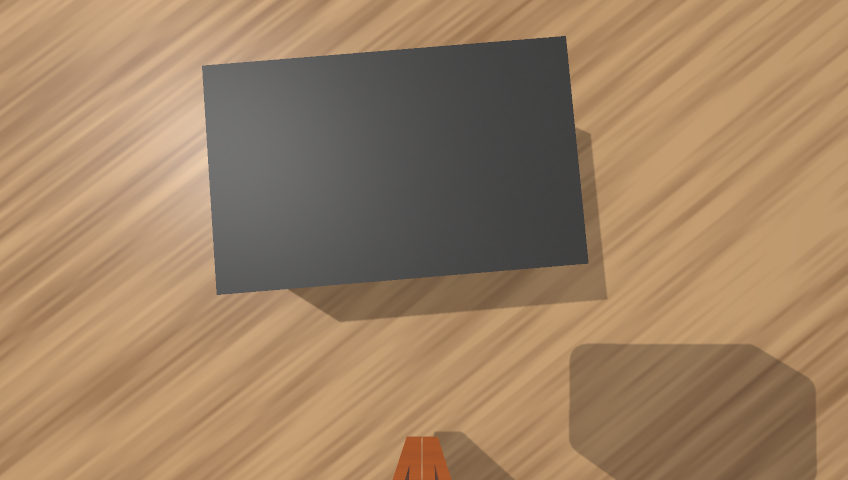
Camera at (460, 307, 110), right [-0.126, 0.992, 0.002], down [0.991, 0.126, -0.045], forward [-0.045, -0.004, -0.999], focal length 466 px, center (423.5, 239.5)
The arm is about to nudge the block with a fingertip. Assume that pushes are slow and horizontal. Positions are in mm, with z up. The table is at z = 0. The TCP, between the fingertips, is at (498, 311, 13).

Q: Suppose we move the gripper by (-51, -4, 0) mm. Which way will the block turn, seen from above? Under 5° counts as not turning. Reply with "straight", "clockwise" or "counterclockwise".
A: counterclockwise

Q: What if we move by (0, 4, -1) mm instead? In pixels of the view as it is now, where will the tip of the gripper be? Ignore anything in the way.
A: (439, 443)
